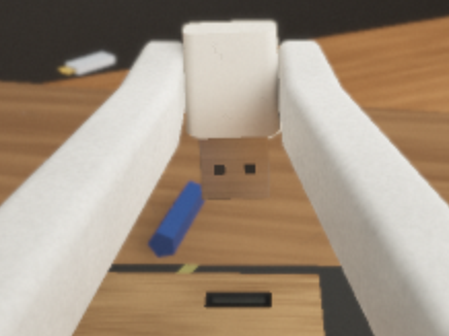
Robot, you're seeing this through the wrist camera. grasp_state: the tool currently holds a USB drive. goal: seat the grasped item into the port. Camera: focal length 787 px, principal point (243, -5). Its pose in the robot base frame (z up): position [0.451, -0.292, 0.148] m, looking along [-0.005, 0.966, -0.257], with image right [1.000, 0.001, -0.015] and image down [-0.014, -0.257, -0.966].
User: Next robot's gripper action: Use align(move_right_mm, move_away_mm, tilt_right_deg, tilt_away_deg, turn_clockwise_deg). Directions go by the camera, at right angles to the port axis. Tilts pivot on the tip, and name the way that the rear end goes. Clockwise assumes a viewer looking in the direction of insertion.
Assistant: align(0.0, 0.1, 1, -3, 2)

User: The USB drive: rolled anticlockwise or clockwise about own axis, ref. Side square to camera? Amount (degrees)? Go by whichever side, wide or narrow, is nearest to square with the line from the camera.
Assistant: Clockwise, 2 deg

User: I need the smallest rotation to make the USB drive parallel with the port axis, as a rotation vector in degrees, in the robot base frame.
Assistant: [3, 1, 0]

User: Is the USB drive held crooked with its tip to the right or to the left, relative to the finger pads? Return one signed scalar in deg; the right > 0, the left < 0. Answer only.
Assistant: 2

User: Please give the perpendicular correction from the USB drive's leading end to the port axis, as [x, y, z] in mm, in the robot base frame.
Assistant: [0.0, 0.1, 0.0]

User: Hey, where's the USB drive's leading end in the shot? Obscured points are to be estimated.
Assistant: (236, 194)

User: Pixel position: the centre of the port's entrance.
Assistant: (238, 299)

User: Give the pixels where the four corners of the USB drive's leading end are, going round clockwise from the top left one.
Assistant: (203, 189), (269, 187), (270, 198), (201, 200)

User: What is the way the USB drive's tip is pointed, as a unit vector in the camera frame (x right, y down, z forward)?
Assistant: [0.03, 0.98, 0.21]

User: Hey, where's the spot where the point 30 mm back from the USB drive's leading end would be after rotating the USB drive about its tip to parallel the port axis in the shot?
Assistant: (233, 32)
